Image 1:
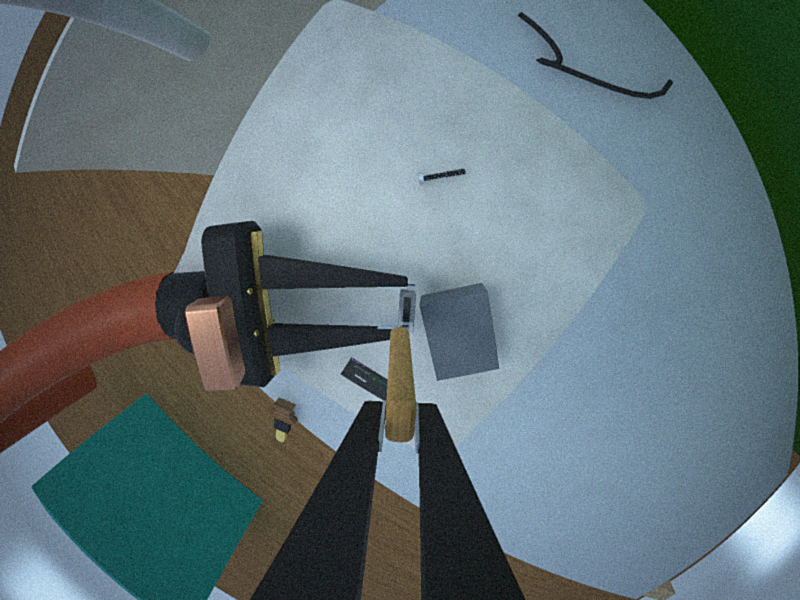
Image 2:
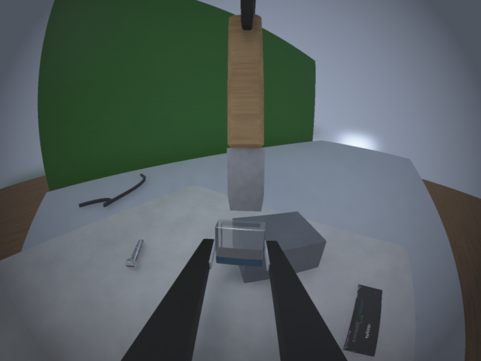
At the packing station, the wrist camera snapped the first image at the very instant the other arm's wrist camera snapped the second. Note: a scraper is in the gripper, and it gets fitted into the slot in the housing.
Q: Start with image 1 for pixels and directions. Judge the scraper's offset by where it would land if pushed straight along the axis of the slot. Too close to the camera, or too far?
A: Too far.
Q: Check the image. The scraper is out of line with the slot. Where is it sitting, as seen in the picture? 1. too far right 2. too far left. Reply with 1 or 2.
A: 2
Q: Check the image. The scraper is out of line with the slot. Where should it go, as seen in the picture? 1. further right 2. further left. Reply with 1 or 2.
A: 1
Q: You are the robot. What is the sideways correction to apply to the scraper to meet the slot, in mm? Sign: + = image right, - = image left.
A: +4.8 mm
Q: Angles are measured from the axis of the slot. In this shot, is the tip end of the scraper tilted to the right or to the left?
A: It's tilted to the left.
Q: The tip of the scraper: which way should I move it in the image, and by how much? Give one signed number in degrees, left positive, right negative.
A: -1.9°
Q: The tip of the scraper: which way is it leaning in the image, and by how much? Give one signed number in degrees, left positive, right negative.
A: 1.9°
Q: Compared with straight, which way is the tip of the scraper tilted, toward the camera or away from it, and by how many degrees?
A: Away from the camera, 1.9°
